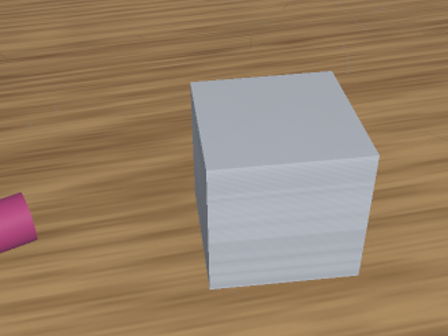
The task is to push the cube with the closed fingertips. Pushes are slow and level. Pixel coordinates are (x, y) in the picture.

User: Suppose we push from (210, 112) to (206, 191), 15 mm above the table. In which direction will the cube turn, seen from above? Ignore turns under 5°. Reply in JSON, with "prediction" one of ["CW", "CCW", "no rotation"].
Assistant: {"prediction": "CCW"}
